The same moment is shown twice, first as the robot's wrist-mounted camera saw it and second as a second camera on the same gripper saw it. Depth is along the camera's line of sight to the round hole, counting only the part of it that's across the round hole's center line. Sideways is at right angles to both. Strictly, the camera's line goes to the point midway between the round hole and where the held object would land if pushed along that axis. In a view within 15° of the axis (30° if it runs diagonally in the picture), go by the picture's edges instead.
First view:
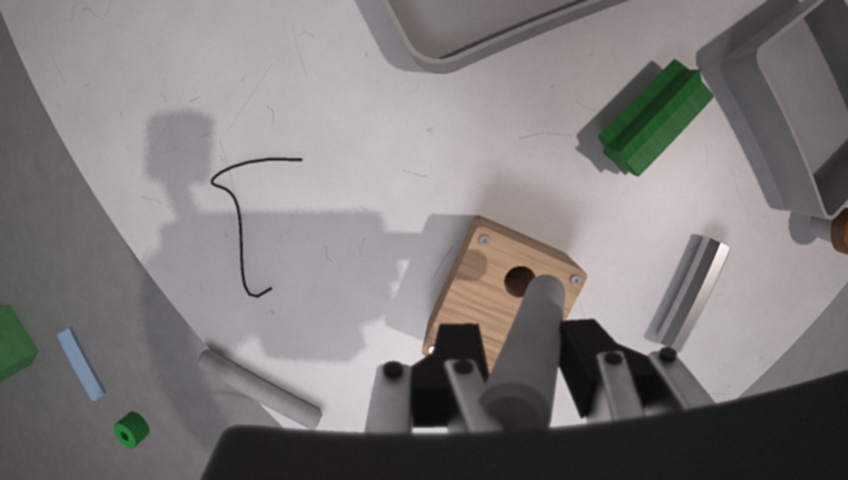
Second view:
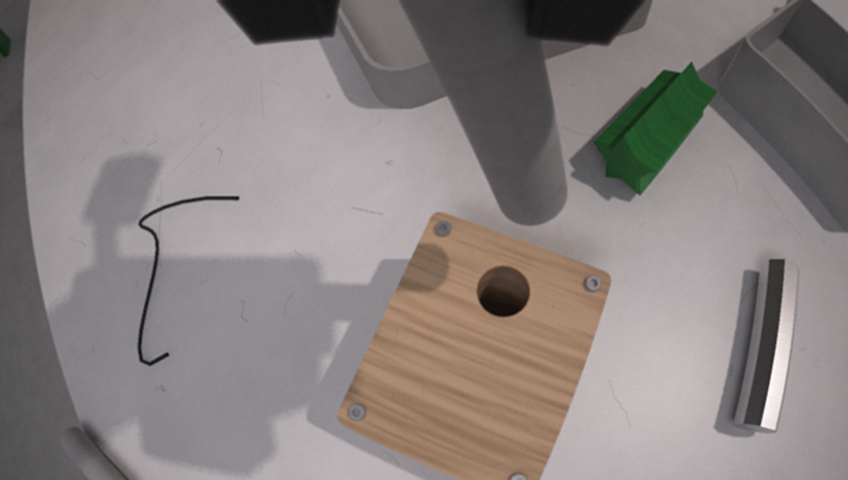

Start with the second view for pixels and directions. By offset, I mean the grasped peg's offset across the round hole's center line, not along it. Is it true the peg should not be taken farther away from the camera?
Yes
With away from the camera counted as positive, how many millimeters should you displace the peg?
-8.8 mm
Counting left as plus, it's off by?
-2.1 mm
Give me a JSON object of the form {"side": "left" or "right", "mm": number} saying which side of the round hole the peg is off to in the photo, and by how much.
{"side": "right", "mm": 2.1}
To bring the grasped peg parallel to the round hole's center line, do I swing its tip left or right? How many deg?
left, 14°
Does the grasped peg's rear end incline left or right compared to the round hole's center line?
left
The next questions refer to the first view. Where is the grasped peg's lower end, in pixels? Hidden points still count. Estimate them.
[546, 292]
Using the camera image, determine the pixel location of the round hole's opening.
[520, 281]
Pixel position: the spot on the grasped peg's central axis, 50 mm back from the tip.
[534, 339]
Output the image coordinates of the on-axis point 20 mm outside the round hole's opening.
[526, 294]
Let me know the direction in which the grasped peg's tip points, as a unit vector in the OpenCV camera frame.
[0.33, -0.15, 0.93]
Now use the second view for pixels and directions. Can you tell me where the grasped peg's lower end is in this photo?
[533, 197]
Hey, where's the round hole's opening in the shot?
[503, 291]
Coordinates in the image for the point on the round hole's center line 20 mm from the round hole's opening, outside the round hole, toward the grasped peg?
[508, 268]
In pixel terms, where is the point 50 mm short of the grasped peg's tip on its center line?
[470, 7]
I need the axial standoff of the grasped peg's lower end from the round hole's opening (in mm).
42.6 mm
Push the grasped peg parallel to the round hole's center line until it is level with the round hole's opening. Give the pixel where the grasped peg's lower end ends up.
[516, 265]
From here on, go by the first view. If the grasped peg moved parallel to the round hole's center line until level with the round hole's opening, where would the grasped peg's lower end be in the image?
[530, 265]
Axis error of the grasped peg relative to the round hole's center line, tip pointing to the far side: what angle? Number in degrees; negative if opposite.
8
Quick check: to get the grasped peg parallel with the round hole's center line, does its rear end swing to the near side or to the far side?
far side
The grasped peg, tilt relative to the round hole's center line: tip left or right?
right
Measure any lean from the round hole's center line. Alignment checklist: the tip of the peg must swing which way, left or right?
left
